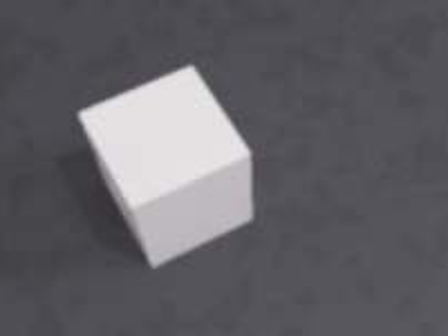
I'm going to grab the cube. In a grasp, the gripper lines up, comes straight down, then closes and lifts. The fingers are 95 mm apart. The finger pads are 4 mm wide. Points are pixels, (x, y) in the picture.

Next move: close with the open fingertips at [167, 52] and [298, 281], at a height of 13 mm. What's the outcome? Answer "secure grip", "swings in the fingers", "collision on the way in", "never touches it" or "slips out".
secure grip
